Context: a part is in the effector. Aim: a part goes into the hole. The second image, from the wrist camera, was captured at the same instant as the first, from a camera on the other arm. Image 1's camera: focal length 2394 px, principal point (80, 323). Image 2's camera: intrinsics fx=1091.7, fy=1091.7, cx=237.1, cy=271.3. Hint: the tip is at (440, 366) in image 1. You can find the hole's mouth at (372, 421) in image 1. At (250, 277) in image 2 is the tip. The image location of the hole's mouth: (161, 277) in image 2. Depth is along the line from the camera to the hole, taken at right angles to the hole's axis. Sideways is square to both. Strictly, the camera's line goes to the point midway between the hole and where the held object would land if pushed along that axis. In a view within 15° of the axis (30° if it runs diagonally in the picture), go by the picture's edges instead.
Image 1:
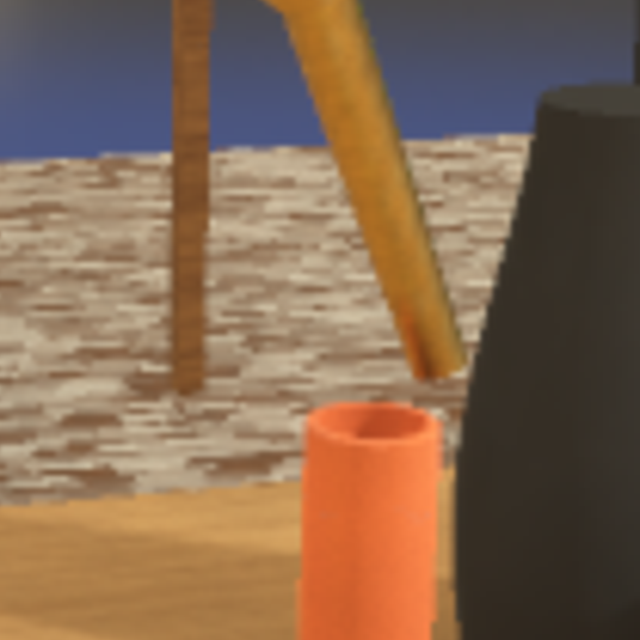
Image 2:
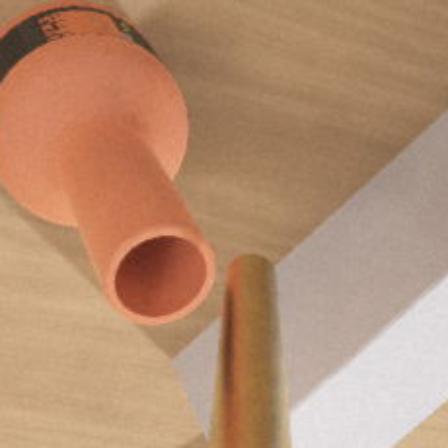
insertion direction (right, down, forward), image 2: [-0.31, -0.51, 0.80]
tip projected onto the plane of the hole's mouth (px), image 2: (240, 260)
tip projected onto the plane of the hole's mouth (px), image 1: (439, 401)
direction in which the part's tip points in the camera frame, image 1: [0.34, 0.88, 0.34]
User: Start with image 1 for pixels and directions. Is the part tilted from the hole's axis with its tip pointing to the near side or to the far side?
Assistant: far side
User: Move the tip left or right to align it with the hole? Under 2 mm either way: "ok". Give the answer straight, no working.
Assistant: left
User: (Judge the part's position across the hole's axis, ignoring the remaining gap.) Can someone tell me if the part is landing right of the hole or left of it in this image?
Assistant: It's landing right of it.
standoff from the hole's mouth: 4.4 mm
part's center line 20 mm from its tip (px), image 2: (250, 347)
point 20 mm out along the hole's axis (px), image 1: (378, 257)
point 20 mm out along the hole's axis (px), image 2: (202, 361)
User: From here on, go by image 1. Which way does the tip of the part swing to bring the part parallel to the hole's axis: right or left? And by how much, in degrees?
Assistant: 19° left
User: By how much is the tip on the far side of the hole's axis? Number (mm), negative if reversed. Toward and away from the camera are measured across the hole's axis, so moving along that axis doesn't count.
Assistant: 8.4
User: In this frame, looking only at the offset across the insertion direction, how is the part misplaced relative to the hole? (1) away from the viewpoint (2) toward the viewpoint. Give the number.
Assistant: 1
